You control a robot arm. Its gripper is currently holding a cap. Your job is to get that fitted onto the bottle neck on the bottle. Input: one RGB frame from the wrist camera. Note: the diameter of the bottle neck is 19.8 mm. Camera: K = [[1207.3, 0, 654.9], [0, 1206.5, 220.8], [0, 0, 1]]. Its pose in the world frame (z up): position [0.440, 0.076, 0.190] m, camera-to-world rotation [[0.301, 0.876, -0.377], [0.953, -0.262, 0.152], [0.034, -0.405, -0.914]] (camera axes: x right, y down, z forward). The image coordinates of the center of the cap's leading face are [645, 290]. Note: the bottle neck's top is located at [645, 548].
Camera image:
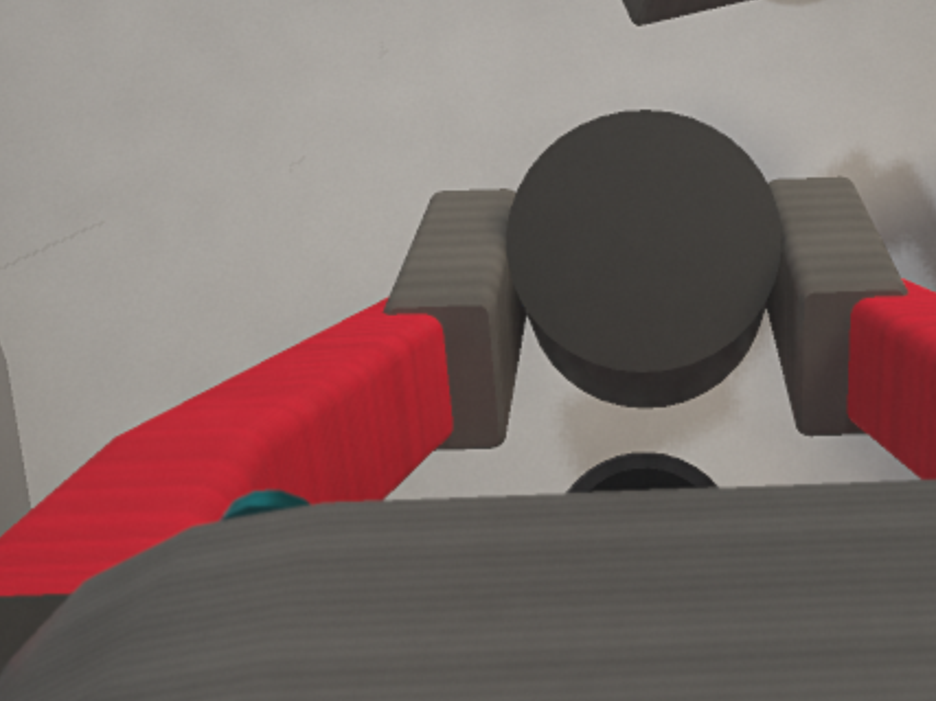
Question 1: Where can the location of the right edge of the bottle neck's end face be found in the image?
[743, 549]
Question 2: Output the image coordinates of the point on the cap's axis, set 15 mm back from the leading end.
[644, 247]
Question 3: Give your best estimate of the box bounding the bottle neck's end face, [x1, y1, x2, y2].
[547, 451, 743, 652]
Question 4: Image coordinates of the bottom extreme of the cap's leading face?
[645, 408]
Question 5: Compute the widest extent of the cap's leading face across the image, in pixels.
237 px
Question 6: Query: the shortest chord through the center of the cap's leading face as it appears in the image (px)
227 px
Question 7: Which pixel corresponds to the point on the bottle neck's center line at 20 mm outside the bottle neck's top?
[651, 511]
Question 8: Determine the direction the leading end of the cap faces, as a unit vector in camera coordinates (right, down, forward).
[0.00, 0.32, 0.95]
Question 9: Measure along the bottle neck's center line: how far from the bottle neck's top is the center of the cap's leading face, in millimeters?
Unclear from nearly end-on: roughly 1 to 14 mm. A look from the side would settle it.
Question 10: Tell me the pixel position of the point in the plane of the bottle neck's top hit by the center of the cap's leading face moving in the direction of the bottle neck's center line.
[644, 314]
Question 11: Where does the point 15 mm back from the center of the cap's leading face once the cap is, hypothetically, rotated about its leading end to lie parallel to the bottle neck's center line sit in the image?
[650, 233]
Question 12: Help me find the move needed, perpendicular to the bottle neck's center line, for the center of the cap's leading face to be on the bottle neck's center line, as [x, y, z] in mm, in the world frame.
[23.8, -7.3, 0.0]
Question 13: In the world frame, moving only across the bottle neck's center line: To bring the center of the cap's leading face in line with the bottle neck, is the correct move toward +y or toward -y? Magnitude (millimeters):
-y, 7.3 mm
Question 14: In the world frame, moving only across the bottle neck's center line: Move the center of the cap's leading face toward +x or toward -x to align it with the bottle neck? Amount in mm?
+x, 23.8 mm
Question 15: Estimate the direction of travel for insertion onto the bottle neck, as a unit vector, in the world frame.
[0.00, 0.00, -1.00]
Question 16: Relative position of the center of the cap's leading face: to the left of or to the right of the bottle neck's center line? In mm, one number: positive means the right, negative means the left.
-0.2
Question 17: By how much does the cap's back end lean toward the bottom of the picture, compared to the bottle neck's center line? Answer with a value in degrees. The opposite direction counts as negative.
5.2
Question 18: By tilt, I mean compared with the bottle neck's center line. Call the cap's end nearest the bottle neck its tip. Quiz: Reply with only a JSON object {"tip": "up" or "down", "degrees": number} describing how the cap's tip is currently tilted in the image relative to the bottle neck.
{"tip": "up", "degrees": 5.2}
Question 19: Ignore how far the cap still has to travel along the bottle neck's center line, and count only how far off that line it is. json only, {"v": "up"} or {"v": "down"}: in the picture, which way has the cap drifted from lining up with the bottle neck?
{"v": "up"}
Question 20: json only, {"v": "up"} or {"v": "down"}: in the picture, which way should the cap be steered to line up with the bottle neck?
{"v": "down"}
